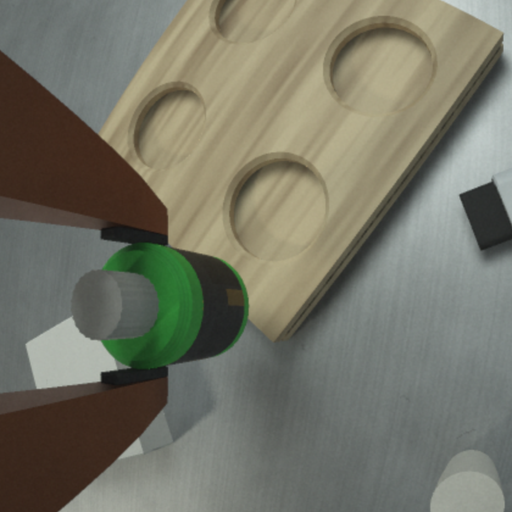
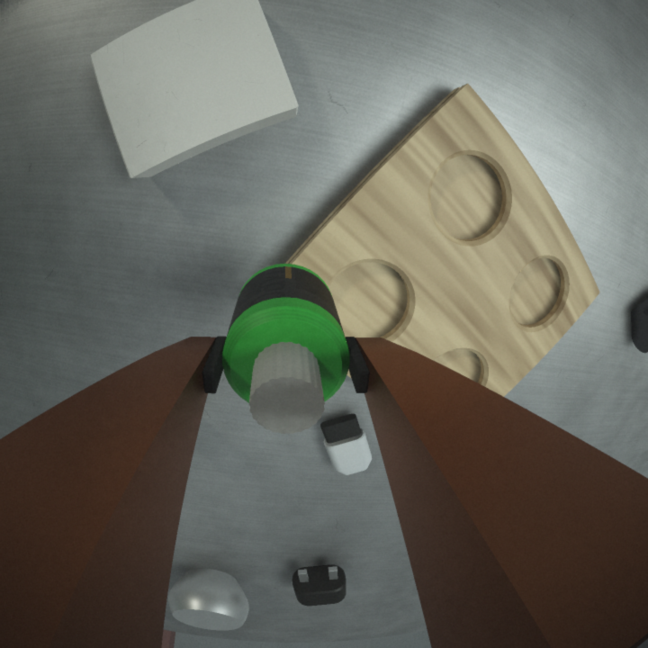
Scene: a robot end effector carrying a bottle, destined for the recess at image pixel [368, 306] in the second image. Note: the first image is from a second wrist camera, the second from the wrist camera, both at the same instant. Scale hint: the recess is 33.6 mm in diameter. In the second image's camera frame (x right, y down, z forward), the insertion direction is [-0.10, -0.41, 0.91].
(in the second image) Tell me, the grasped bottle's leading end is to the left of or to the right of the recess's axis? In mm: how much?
Left, 26 mm

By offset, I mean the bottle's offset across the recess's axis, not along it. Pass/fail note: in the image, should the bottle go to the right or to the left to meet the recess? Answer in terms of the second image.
To the right

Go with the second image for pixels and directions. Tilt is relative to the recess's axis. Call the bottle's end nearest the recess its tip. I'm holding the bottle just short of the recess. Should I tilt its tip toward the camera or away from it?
Away from the camera.

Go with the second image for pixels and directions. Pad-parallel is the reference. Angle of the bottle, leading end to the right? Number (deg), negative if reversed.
0

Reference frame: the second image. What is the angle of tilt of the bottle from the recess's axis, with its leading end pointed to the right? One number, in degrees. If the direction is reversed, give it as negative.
1

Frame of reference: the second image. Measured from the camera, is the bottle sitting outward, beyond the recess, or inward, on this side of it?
Inward
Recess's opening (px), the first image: [273, 207]
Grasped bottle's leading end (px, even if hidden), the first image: [205, 306]
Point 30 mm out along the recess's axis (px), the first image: [224, 186]
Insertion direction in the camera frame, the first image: [0.46, 0.00, 0.89]
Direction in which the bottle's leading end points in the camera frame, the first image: [0.41, 0.01, 0.91]
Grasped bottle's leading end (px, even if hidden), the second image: [285, 307]
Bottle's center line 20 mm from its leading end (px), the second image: [285, 341]
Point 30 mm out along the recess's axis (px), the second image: [390, 343]
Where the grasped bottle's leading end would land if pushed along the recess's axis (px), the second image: [285, 282]
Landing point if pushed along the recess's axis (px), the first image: [247, 307]

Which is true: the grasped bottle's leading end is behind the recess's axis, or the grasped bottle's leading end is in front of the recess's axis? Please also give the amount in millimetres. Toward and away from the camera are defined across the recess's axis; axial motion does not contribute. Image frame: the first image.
Behind, 1 mm

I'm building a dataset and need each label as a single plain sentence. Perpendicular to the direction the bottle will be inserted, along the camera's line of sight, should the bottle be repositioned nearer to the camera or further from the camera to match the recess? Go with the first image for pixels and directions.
It should be repositioned nearer to the camera.
